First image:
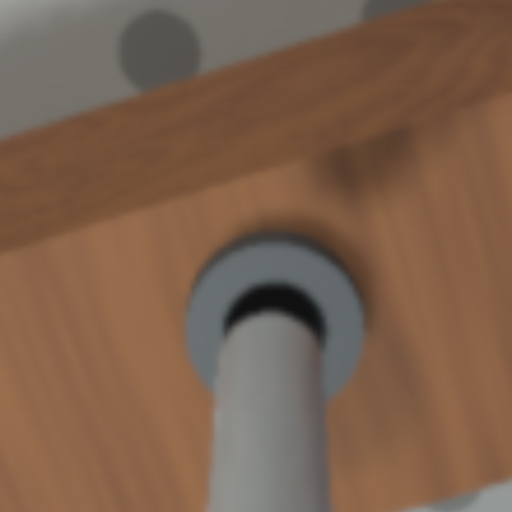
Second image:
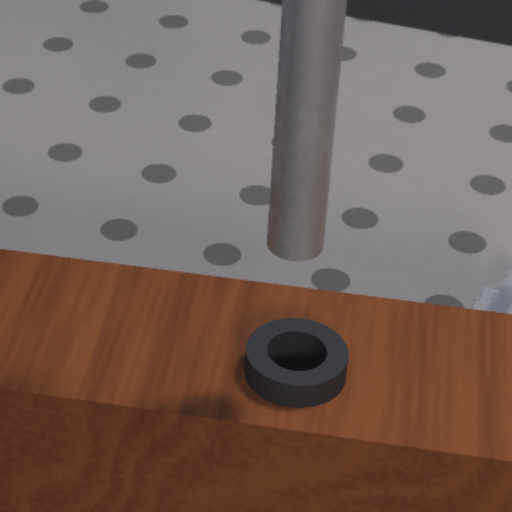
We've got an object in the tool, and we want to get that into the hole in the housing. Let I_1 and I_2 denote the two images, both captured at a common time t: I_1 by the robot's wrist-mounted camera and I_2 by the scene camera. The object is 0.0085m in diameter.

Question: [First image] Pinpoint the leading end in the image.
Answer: [270, 365]

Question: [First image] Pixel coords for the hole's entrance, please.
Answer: [274, 332]

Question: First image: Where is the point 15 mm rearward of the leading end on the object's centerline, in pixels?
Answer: [270, 429]

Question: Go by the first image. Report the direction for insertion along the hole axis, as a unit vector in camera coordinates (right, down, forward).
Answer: [-0.02, -0.48, 0.88]

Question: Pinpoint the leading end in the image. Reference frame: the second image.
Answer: [295, 244]

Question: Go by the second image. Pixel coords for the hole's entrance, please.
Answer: [297, 350]

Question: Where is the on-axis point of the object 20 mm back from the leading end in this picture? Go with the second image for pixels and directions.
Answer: [304, 129]

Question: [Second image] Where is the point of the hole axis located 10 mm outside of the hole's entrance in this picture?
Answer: [301, 302]

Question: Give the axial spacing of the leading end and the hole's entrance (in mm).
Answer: 25

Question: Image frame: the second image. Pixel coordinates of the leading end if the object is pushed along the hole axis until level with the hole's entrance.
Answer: [285, 370]

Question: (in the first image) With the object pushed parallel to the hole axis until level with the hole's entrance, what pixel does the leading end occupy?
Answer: [271, 277]

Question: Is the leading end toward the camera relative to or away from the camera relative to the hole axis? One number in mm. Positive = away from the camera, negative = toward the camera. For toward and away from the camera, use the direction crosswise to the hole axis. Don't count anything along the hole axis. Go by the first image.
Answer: -5

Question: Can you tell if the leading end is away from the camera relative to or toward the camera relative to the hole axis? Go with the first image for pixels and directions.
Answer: Toward
